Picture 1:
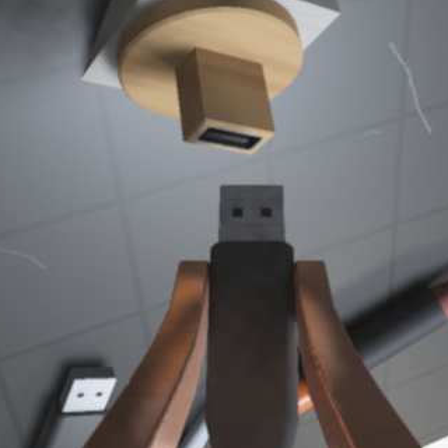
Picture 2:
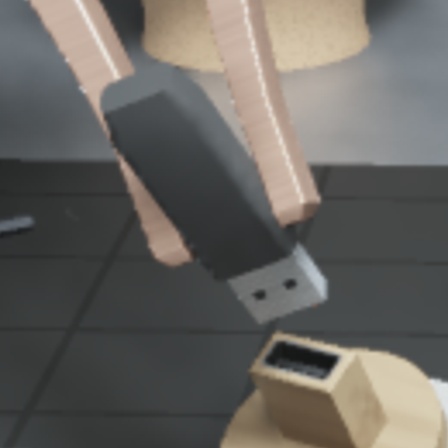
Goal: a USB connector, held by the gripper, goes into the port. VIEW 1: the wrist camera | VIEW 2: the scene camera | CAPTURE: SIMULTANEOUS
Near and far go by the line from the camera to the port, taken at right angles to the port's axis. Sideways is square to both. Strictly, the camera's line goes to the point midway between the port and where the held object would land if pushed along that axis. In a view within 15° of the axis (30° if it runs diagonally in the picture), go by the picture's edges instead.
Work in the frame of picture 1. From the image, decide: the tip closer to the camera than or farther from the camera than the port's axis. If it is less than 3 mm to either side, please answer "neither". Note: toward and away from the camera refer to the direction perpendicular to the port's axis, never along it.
neither
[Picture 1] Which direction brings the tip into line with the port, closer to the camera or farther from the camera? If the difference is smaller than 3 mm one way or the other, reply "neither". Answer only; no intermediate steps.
neither
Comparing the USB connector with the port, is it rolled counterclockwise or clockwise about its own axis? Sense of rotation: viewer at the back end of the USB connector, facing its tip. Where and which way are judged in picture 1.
counterclockwise
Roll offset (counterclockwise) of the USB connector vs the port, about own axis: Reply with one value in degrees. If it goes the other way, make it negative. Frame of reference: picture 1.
33
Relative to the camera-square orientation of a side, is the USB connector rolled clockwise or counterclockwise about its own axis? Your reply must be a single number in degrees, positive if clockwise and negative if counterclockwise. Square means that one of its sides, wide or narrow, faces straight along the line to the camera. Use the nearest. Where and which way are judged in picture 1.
0
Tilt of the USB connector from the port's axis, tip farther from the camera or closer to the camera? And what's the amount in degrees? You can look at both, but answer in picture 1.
1° farther
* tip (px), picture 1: (251, 189)
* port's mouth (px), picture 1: (229, 138)
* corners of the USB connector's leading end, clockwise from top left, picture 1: (219, 184), (284, 184), (283, 195), (220, 195)
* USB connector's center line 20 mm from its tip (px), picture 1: (251, 292)
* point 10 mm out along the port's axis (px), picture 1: (236, 183)
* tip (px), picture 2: (292, 303)
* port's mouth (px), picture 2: (301, 360)
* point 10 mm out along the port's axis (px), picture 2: (281, 318)
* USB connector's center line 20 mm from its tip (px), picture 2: (230, 217)
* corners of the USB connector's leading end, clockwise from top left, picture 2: (258, 305), (326, 280), (326, 300), (258, 325)
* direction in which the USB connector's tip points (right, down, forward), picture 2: [0.37, 0.52, 0.77]
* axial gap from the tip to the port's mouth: 12.0 mm
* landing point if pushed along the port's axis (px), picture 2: (316, 353)
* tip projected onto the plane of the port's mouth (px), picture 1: (242, 135)
